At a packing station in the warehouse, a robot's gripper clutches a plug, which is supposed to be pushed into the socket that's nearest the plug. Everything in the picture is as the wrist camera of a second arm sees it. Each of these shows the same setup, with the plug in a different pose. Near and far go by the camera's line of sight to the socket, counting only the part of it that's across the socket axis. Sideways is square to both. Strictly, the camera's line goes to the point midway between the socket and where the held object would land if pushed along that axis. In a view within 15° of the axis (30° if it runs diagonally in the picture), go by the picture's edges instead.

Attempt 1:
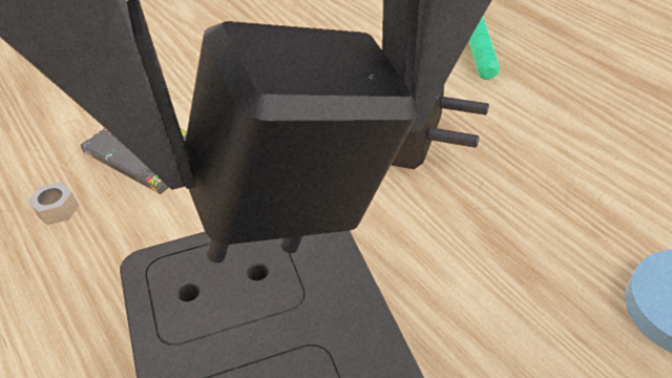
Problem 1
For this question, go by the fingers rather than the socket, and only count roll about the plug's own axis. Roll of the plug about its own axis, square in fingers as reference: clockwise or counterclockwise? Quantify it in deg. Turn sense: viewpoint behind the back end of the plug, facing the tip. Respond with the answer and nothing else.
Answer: 6° counterclockwise

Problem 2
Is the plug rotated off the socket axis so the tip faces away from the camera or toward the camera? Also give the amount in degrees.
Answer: 8° away

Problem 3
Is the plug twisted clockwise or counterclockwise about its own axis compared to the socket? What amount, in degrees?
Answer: 5° counterclockwise

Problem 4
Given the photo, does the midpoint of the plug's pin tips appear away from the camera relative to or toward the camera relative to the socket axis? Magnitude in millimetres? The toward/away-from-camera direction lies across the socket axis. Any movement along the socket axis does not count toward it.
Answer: 6.6 mm toward

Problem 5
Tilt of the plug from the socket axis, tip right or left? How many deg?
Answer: 21° left
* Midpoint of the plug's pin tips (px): [253, 252]

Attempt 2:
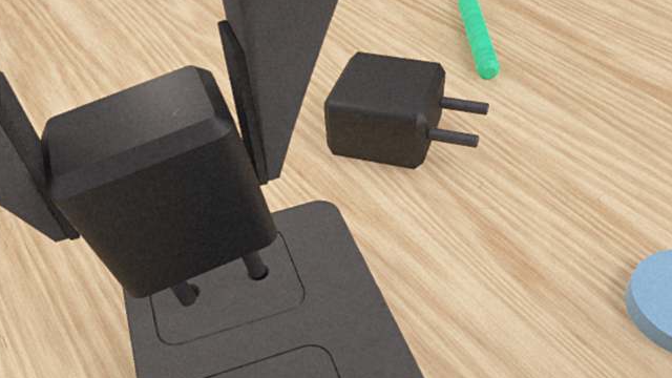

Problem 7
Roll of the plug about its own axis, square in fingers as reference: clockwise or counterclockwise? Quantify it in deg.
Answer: 0°

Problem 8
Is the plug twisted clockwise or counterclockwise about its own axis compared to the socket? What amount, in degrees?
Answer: 2° counterclockwise

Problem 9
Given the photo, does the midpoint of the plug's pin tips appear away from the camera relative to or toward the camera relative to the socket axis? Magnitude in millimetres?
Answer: 4.0 mm toward

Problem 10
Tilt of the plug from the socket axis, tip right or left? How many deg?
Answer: 7° right
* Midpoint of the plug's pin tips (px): [223, 286]

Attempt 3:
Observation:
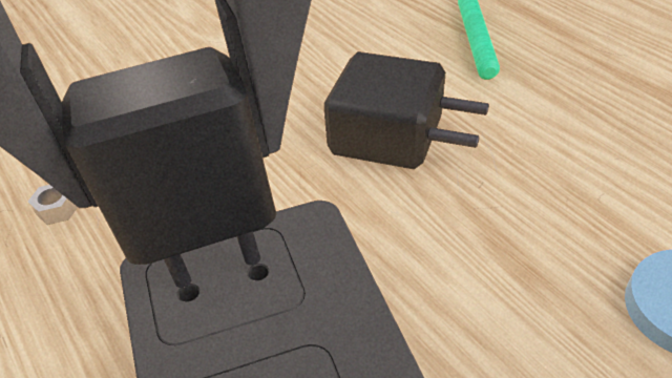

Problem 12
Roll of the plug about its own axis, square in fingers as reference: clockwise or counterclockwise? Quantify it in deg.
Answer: 0°

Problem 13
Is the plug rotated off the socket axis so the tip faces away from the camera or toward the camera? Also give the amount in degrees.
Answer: 6° toward

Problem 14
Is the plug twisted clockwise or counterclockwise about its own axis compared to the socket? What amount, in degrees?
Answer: 0°

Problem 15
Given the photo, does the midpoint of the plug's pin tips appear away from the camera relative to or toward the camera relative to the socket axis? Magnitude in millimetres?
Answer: 2.1 mm away

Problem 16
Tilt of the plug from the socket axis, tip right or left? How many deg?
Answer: 2° right
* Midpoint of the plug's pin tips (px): [218, 271]

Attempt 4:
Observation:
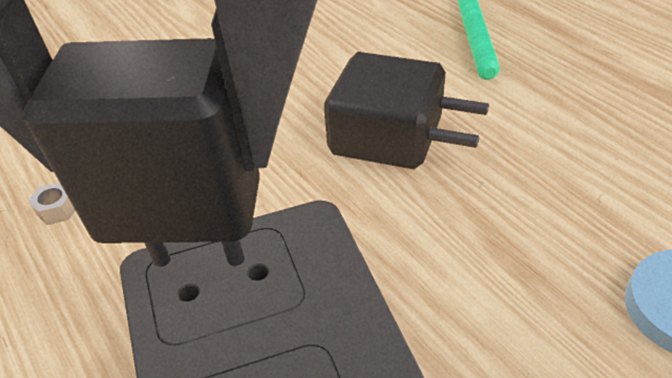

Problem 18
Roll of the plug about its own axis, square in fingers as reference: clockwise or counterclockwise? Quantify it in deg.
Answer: 0°

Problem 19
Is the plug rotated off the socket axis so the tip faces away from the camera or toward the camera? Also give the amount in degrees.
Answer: 0°

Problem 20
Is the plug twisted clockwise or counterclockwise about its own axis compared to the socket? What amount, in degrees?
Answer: 21° clockwise

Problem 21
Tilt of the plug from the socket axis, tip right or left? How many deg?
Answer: 0°
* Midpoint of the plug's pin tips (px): [199, 261]

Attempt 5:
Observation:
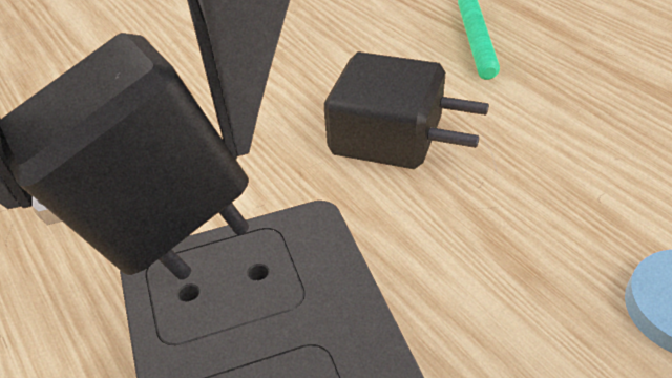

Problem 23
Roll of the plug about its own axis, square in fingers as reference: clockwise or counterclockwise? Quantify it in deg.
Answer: 17° counterclockwise

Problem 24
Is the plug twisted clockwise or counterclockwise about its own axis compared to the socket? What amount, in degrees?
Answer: 14° counterclockwise

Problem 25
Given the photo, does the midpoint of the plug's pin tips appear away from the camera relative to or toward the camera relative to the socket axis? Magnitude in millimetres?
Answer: 5.6 mm away

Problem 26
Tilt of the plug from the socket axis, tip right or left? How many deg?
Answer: 17° right
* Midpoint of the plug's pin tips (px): [213, 251]

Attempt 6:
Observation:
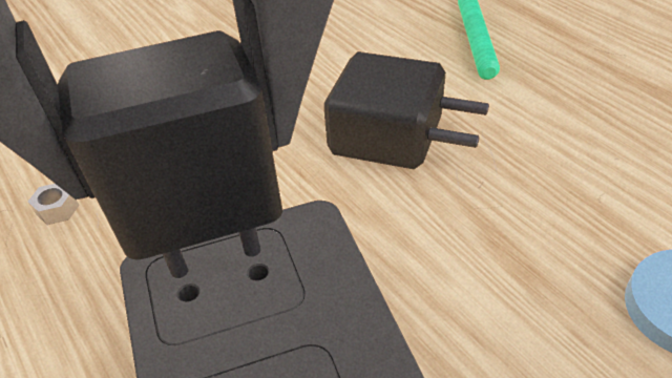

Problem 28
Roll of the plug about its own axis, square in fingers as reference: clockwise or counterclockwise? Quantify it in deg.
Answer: 0°

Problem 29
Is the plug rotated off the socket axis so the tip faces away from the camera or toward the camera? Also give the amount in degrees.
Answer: 0°

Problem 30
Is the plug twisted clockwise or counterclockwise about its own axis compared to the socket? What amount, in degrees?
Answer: 0°

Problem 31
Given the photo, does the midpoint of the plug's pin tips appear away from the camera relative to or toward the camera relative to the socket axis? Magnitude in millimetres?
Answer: 0.0 mm

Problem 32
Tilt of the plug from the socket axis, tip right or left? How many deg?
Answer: 0°
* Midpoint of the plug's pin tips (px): [216, 262]

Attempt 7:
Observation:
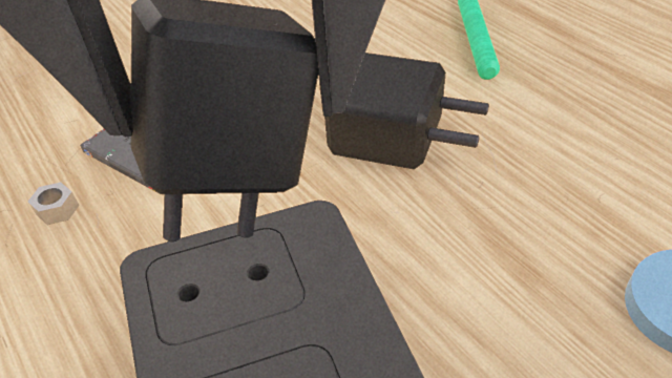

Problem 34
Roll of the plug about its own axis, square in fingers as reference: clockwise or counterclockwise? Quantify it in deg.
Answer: 20° counterclockwise

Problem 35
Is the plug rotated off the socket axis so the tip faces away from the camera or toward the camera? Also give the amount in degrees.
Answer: 10° toward

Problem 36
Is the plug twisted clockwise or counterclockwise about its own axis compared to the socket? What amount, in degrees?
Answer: 4° counterclockwise

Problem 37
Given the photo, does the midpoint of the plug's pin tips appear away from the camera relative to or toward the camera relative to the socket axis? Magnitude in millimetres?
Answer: 6.0 mm away

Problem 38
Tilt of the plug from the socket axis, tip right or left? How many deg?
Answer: 20° left
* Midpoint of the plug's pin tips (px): [209, 236]
